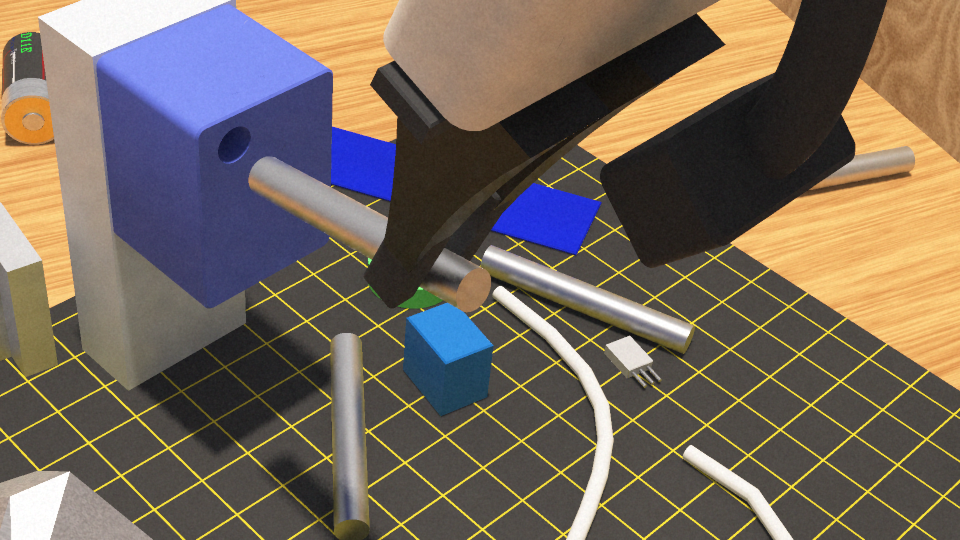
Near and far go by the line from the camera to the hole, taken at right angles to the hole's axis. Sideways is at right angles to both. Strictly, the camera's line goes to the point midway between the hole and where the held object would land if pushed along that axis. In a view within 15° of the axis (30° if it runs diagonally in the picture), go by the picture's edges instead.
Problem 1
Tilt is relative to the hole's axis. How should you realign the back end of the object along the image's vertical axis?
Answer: Tilt it down
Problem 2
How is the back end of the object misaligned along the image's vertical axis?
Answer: Tilted up
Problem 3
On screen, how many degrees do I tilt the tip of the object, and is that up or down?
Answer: 4.8°, up
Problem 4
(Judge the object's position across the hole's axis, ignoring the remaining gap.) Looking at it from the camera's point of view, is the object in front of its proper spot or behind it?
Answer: front
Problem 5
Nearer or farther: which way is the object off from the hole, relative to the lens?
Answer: Nearer
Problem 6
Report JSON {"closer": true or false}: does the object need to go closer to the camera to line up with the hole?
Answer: {"closer": false}
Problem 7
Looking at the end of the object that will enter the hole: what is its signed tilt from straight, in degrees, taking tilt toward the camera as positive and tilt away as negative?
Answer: -11.2°
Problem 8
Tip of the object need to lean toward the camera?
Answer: Yes
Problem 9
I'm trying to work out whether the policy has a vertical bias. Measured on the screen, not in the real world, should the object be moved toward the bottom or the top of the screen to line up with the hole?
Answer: Top
